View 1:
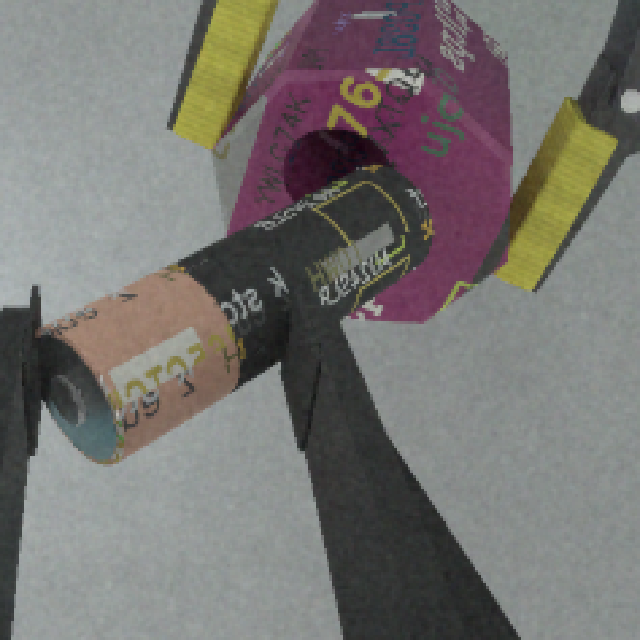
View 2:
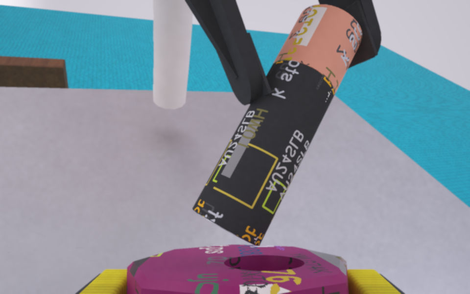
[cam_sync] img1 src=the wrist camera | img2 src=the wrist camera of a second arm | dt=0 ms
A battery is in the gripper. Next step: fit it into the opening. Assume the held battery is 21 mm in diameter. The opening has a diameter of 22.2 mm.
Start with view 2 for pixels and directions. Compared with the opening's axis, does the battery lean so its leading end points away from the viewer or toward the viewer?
Toward
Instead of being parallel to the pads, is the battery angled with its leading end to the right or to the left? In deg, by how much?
Left, 51.6°
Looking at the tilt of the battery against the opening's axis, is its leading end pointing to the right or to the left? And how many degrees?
Left, 28.9°
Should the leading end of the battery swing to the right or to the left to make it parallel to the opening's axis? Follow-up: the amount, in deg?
Right, 28.9°
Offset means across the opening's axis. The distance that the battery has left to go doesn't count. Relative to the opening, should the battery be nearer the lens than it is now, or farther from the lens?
Farther
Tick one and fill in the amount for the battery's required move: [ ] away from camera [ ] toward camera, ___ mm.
Away from camera, 3 mm
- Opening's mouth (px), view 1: [337, 178]
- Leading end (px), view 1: [386, 219]
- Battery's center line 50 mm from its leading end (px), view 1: [184, 337]
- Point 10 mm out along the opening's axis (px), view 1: [328, 207]
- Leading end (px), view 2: [224, 228]
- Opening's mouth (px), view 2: [263, 262]
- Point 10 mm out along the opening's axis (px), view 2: [262, 225]
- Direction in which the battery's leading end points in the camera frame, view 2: [-0.47, 0.86, -0.20]
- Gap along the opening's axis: 10 mm
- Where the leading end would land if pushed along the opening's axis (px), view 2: [225, 264]
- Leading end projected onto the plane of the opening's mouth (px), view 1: [392, 190]
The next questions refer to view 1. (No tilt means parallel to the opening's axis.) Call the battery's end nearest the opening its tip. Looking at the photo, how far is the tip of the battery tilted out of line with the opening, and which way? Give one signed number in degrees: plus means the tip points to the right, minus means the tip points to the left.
29.2°
